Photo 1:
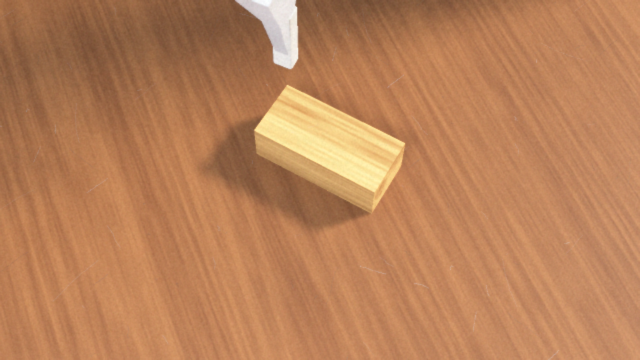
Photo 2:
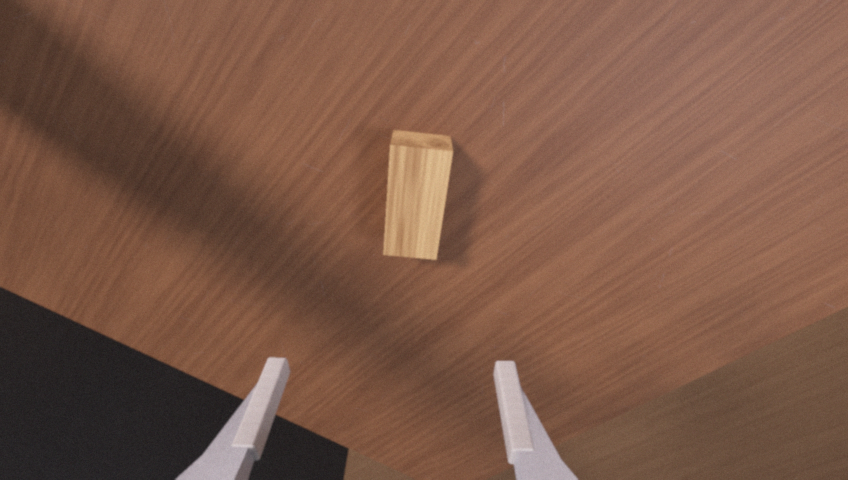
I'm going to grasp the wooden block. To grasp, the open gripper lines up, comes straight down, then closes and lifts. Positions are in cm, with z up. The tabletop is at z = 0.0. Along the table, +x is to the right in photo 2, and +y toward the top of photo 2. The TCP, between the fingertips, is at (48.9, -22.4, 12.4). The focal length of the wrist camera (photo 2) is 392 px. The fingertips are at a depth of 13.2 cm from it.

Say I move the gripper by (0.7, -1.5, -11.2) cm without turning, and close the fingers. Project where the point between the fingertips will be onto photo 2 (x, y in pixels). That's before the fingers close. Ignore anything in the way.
(419, 228)

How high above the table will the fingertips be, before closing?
1.1 cm

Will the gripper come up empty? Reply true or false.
false
